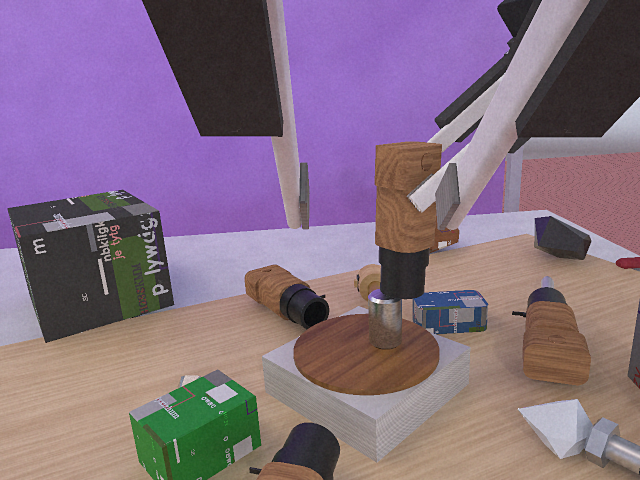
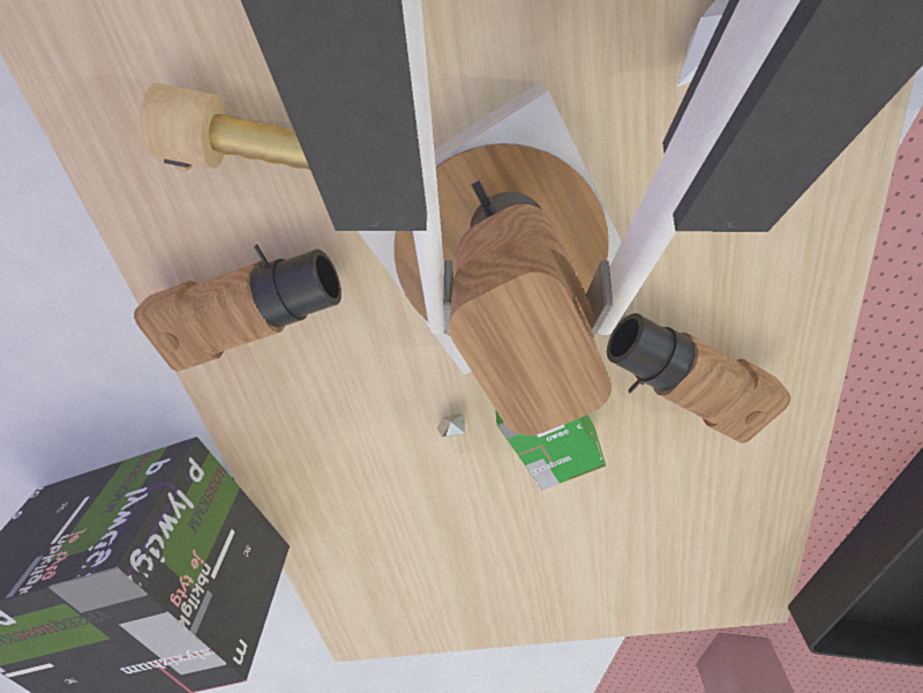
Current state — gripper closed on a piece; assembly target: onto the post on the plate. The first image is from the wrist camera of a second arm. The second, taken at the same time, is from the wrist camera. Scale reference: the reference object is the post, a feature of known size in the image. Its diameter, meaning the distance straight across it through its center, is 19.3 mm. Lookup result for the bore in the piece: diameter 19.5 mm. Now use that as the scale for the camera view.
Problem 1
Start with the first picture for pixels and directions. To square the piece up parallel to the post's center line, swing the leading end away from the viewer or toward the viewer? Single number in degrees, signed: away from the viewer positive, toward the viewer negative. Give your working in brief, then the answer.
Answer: If it were straight, the piece would be seen about 66° from end-on
It's seen about 67° from end-on
Its rear end leans 67 - 66 = 1° away from the viewer, so its leading end points toward the viewer
=> 1

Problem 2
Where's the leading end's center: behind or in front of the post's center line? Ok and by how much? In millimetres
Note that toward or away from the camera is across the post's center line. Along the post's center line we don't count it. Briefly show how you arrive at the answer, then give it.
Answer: The first picture: leading end at (402, 290), post at (384, 294)
The second picture: leading end at (508, 230), post at (505, 258)
Let g be the gap along the axis, d the offset away from the first picture's camera, and s the offset to the right in the first picture
s ≈ 9.8 mm
In the first picture it looks 2.0 mm out along the axis: 0.91 g + 0.41 d - 0.01 s = 2.0
In the second picture it looks 2.3 mm across the axis (right is positive): -0.86 d + 0.51 s = 2.3
Solving: g = 0.9 mm, d = 3.1 mm
=> Behind, 3.1 mm

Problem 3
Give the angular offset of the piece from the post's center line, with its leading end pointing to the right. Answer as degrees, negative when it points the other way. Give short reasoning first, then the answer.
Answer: Leading end at (402, 290)
50 mm back along its center line: (406, 205)
If it were straight, that would be at (401, 206)
The difference has a component of 4.5 px to the right
At about 1.86 px/mm, that's 4.5 / 1.86 = 2.4 mm
Its rear end leans asin(2.4 / 50) = 3° that way, so its leading end points to the left
=> -3

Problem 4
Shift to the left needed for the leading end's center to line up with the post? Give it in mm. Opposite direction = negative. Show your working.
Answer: Leading end at (402, 290), post at (384, 294)
Gap along the axis ≈ 0.8 mm
Pushed straight on, it lands at (402, 291)
Its miss has a component of 17.2 px to the right
Scale that way ≈ 1.76 px/mm
Offset = 17.2 / 1.76 = 9.8 mm
=> 9.8
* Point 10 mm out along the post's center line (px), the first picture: (384, 277)
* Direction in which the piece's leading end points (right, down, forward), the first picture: [0.00, 0.96, 0.29]
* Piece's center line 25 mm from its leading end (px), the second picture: (513, 257)
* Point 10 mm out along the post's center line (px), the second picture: (507, 271)
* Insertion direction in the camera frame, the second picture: [0.01, -0.54, 0.84]
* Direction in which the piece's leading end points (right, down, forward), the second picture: [0.02, -0.49, 0.87]
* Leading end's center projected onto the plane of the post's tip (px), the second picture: (508, 229)
